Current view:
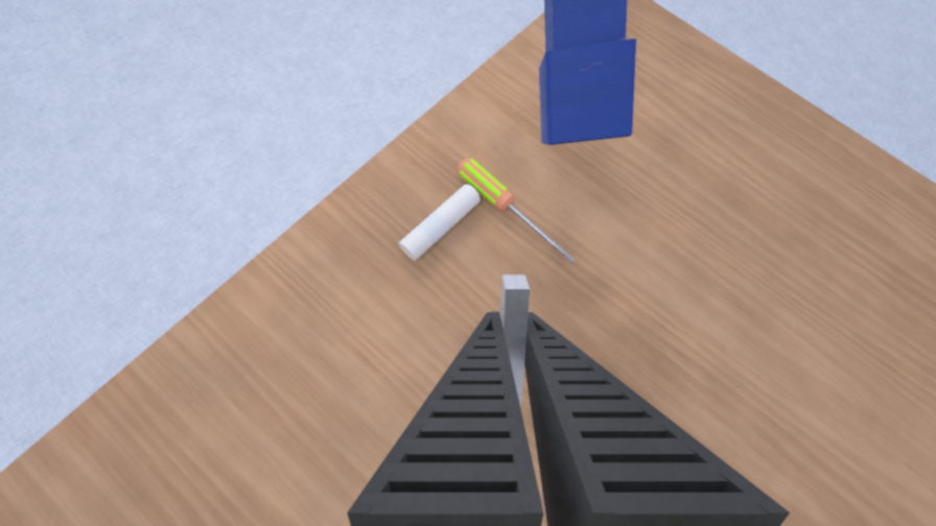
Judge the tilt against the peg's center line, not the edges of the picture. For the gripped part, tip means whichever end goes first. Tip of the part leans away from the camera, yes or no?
No

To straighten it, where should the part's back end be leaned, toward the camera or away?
It should be leaned toward the camera.

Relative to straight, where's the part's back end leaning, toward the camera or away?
It's leaning away from the camera.

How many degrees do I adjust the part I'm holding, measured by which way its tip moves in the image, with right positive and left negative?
-6.7°

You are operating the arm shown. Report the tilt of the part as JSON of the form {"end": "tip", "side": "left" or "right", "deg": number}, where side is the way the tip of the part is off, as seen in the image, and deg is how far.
{"end": "tip", "side": "right", "deg": 6.7}

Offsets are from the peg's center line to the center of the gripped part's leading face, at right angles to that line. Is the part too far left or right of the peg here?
right

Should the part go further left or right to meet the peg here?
left

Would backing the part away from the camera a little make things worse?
No

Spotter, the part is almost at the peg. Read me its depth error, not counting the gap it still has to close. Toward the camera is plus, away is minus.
+6.2 mm
